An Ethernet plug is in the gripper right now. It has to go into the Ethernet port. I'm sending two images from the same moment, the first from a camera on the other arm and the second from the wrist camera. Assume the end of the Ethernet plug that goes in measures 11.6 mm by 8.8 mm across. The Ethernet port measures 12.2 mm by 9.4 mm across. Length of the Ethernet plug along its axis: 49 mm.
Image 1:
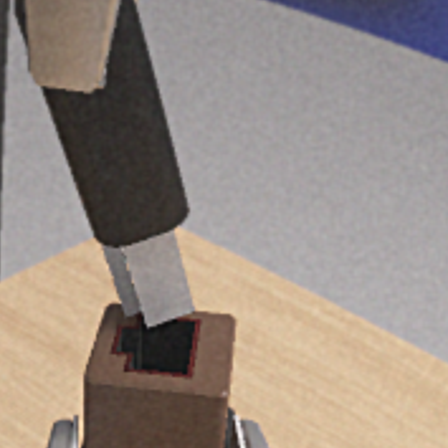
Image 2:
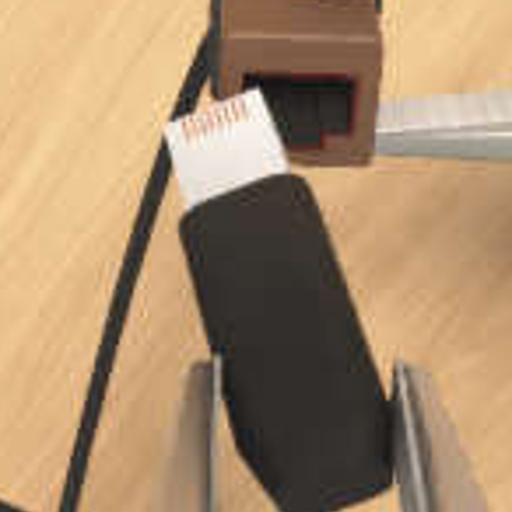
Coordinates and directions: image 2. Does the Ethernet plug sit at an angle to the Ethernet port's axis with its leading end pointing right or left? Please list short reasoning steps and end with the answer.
Leading end at x=219, y=123
30 mm back along its center line: x=284, y=328
If it were straight, that would be at x=215, y=286
The difference has a component of 67.3 px right
At about 10.18 px/mm, that's 67.3 / 10.18 = 6.6 mm
Its tail end leans asin(6.6 / 30) = 13° that way, so its leading end points left
=> Left
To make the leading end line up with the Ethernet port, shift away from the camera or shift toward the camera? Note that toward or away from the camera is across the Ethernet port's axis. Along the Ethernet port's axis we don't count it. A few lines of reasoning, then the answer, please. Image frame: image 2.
Image 2: leading end at x=219, y=123, Ethernet port at x=299, y=104
Image 1: leading end at x=160, y=293, Ethernet port at x=163, y=344
Let g be the gap along the axis, d the offset away from image 2's camera, and s the offset to the right in image 2
s ≈ -9.3 mm
In image 2 it looks 1.5 mm out along the axis: 0.51 g + 0.86 d + 0.05 s = 1.5
In image 1 it looks 6.9 mm out along the axis: 0.83 g + 0.01 d - 0.56 s = 6.9
Solving: g = 2.0 mm, d = 1.1 mm
=> Toward
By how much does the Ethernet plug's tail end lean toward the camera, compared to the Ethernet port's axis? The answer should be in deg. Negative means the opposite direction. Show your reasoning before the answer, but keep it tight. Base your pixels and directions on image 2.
Leading end at x=219, y=123
30 mm back along its center line: x=284, y=328
If it were straight, that would be at x=215, y=286
The difference has a component of 54.6 px away from the camera
At about 7.72 px/mm, that's 54.6 / 7.72 = 7.1 mm
Its tail end leans asin(7.1 / 30) = 14° that way, so its leading end points toward the camera
=> -14
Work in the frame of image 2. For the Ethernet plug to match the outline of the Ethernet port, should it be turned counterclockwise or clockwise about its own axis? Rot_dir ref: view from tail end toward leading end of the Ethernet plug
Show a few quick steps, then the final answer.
Across its leading end, its midline runs from x=173, y=141 to x=266, y=104
Matched to the Ethernet port, that would run from x=169, y=129 to x=268, y=117
So it's rolled about 21° counterclockwise
=> Clockwise
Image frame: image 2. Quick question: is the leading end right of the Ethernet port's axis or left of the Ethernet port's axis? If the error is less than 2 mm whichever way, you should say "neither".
Left
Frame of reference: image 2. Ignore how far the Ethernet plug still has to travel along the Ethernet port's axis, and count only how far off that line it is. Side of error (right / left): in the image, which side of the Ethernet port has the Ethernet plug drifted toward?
Left
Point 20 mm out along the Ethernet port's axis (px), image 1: x=171, y=202
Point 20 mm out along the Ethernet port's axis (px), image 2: x=306, y=202
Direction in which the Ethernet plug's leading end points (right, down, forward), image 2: [-0.22, -0.82, 0.53]
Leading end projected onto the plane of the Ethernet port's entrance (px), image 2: x=219, y=114
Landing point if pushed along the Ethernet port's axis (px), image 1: x=159, y=305
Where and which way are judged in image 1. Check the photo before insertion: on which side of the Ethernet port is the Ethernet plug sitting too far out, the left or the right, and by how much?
The left, 0.8 mm
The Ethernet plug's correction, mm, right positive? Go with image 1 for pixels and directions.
0.8 mm
